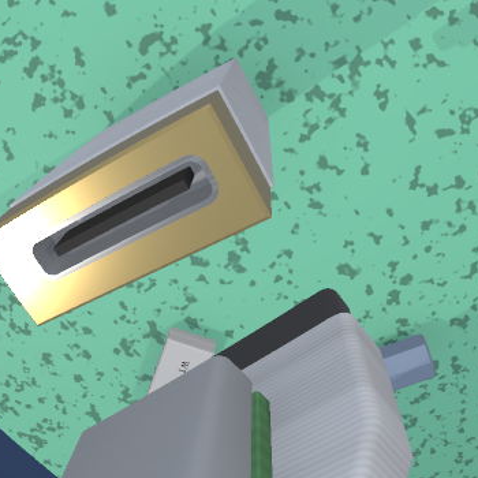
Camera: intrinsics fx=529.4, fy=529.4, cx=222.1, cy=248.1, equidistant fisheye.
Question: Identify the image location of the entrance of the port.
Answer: [115, 222]
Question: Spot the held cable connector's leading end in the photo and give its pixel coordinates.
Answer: [242, 359]
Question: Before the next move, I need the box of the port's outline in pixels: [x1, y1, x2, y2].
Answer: [32, 161, 210, 274]
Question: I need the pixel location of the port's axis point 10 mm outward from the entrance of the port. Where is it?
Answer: [97, 249]
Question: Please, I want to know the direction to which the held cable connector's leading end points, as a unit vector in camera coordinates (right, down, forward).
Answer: [0.04, -0.46, 0.89]
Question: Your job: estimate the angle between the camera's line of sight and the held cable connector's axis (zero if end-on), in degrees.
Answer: 39
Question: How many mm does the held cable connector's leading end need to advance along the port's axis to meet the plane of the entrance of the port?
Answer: 16.4 mm
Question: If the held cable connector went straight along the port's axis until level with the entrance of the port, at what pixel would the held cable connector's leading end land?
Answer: [245, 297]
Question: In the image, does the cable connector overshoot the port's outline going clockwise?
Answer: No.
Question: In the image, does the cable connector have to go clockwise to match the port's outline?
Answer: Yes.
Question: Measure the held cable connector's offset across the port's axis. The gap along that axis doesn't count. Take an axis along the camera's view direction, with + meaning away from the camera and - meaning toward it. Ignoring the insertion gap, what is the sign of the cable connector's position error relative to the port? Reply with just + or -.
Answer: +
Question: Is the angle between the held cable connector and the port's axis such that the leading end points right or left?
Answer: left
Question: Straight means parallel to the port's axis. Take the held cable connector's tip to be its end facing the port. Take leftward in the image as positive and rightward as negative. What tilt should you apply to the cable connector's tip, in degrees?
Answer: -2°
